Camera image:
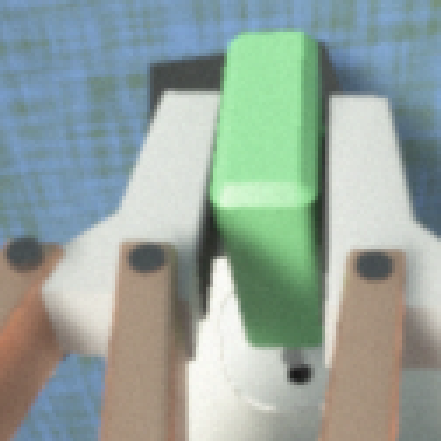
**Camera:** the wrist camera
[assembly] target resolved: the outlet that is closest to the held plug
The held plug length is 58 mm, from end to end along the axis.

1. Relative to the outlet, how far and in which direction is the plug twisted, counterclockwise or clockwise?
It's twisted 11° clockwise.
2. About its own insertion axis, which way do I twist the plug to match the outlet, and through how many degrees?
Counterclockwise, through 11 degrees.
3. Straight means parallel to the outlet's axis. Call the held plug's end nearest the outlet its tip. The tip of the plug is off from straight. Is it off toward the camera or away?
away
